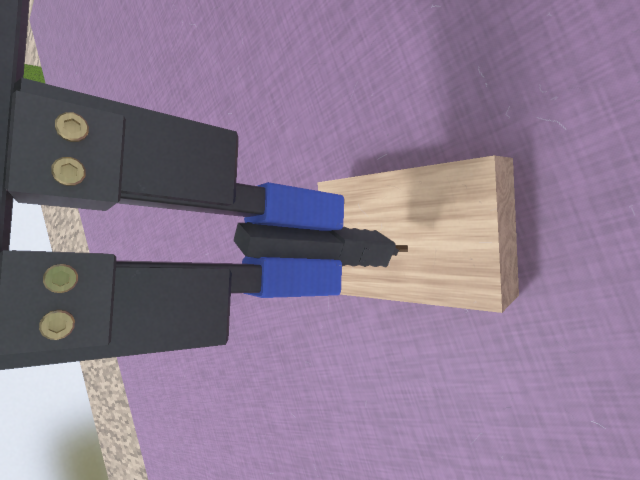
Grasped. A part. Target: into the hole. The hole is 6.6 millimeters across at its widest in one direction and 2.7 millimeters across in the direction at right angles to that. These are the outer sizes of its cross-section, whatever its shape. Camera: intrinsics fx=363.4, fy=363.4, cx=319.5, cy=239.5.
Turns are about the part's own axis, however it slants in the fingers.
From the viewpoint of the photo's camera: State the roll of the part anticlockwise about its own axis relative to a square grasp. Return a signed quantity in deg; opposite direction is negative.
-26
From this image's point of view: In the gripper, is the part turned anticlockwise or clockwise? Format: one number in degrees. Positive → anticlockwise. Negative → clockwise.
-26
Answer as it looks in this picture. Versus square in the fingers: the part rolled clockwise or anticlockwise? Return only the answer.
Clockwise
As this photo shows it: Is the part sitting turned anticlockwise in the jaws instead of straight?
No
